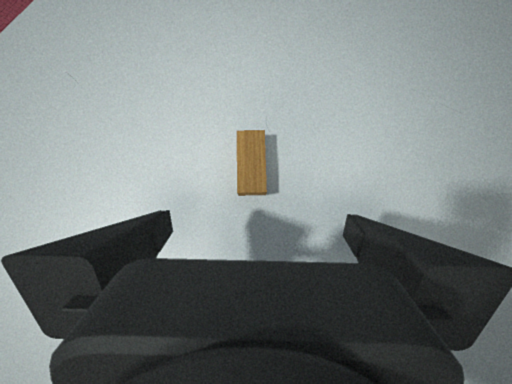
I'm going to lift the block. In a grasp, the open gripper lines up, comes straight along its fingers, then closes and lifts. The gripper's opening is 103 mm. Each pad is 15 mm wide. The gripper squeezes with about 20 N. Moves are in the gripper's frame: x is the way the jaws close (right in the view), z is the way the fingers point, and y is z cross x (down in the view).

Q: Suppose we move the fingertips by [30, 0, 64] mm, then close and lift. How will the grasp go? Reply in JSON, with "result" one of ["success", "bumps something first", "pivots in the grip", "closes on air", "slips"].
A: {"result": "slips"}

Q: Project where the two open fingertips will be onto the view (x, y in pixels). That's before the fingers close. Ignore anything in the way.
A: [234, 182] and [353, 185]

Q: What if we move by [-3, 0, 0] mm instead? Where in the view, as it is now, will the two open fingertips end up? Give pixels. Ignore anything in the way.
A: [166, 220] and [338, 224]

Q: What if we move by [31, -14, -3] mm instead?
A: [221, 203] and [407, 207]
